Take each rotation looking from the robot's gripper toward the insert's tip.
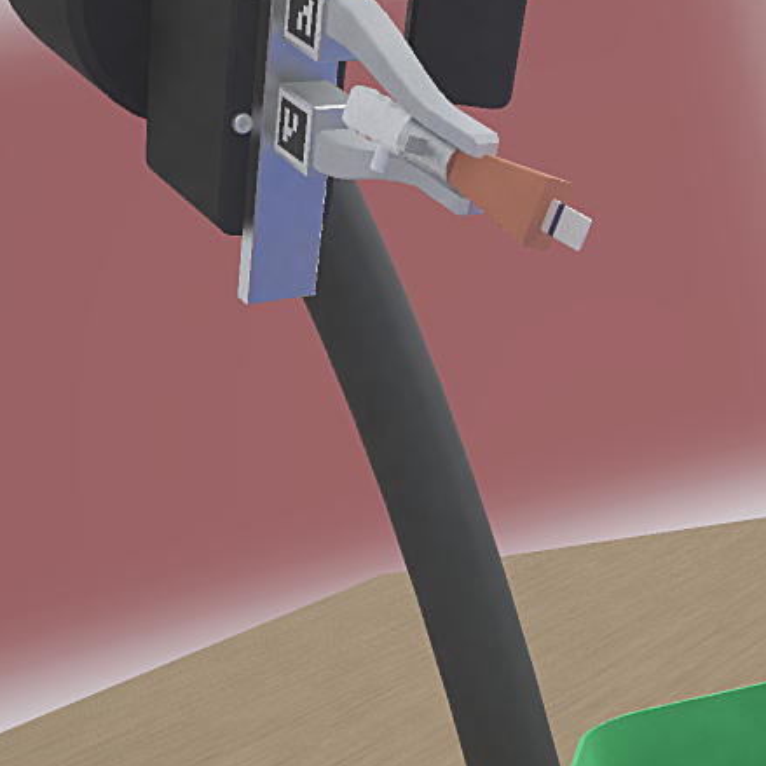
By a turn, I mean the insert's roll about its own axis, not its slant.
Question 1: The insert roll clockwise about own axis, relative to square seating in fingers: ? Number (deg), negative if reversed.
-17
